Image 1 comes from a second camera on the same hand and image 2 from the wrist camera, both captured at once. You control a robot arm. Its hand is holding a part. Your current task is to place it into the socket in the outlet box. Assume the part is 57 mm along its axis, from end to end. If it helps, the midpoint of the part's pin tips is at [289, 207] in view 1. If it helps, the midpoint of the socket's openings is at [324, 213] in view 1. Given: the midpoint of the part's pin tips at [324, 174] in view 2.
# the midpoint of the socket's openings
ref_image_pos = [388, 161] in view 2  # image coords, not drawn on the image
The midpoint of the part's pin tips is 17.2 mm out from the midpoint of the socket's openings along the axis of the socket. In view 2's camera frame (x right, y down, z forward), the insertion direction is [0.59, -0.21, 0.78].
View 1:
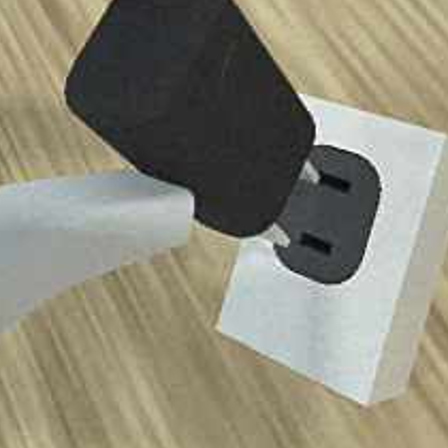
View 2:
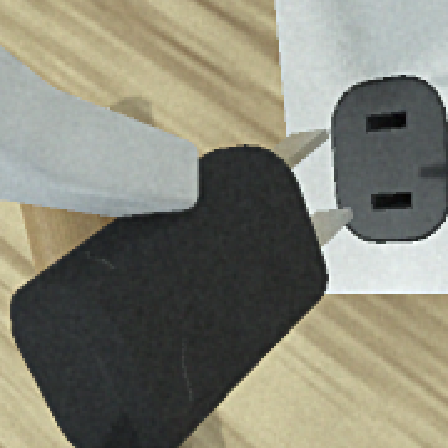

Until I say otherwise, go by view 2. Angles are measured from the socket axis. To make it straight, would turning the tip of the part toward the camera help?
No
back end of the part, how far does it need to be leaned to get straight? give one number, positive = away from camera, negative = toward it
-2°
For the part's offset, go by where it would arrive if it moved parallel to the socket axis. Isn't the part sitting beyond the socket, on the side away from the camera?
Yes
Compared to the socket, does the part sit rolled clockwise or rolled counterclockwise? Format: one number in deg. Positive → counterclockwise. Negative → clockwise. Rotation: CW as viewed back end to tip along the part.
2
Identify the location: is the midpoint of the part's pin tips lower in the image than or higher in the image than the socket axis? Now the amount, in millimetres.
lower, 0.7 mm
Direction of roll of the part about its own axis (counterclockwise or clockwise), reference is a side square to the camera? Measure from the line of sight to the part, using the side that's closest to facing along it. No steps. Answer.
clockwise
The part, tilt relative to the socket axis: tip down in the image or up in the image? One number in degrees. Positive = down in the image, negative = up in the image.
-21
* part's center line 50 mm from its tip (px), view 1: [159, 60]
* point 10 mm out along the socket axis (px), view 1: [300, 210]
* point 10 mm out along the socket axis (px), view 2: [357, 165]
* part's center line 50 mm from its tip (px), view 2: [113, 357]
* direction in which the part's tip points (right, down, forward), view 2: [0.54, -0.54, 0.64]
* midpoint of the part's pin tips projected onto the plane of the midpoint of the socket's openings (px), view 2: [379, 167]
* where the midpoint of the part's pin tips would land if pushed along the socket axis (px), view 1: [332, 212]
